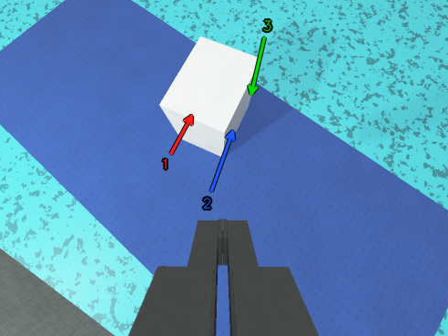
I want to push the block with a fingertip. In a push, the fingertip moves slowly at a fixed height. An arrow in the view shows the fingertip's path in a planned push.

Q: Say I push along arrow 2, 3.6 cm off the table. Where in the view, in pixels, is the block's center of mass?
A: (213, 105)

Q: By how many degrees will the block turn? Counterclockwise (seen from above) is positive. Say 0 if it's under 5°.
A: 18
